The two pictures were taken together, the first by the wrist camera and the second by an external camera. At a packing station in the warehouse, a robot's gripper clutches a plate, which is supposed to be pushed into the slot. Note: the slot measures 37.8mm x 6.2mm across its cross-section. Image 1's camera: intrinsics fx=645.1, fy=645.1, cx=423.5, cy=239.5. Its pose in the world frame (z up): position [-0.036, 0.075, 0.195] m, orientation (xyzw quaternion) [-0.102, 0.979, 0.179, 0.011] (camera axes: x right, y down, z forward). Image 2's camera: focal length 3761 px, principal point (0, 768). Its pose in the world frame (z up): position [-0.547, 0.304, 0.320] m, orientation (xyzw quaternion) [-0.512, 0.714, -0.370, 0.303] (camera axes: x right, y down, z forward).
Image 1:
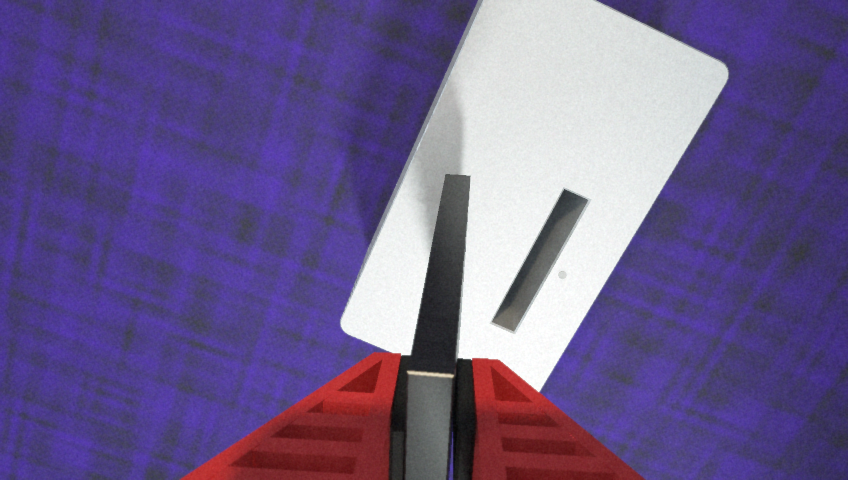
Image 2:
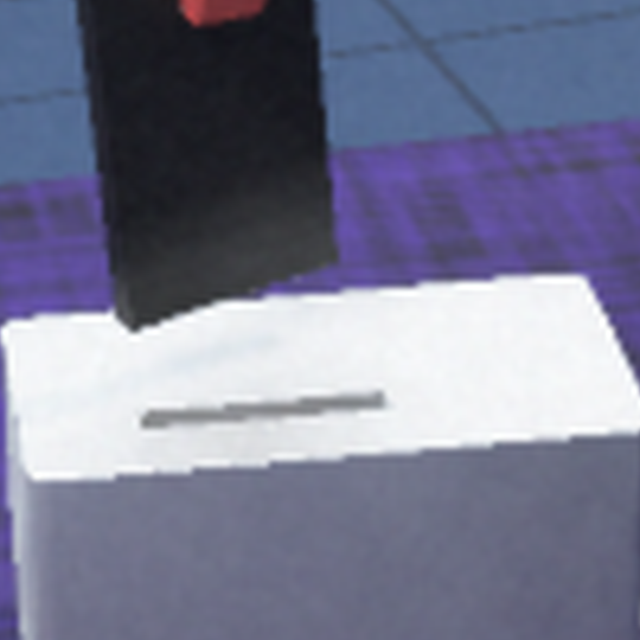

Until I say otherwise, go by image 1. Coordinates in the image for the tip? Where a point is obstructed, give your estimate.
(453, 253)

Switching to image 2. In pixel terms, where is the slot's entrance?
(263, 408)

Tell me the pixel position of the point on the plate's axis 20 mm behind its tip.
(215, 175)

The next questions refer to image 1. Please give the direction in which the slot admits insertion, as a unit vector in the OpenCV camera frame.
[0.06, -0.35, 0.94]

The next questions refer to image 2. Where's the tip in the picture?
(228, 292)

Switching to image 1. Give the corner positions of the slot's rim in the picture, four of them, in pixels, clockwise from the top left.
(564, 189), (588, 200), (514, 332), (491, 322)

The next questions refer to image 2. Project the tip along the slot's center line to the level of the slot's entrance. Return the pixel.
(229, 348)

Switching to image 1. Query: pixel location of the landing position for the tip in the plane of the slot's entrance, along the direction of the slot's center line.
(454, 238)

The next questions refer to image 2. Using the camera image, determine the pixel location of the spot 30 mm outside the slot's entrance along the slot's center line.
(260, 228)

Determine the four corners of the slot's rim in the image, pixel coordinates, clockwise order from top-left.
(138, 409), (382, 388), (389, 407), (142, 427)

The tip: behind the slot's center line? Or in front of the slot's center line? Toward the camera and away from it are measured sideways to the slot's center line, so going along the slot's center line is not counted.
behind

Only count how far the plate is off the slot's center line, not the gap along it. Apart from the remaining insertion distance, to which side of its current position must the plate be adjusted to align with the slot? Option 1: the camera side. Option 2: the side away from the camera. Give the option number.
1

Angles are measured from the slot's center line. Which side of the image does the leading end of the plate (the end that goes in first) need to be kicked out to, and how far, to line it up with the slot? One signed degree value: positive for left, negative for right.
4°

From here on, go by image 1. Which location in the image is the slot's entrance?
(538, 264)

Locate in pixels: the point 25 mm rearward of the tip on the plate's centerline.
(446, 310)

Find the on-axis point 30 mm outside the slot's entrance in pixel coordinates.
(554, 323)

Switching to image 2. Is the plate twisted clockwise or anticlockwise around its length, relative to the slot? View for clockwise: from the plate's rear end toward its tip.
anticlockwise

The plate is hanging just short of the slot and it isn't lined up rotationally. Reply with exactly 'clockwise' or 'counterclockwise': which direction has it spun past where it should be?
counterclockwise
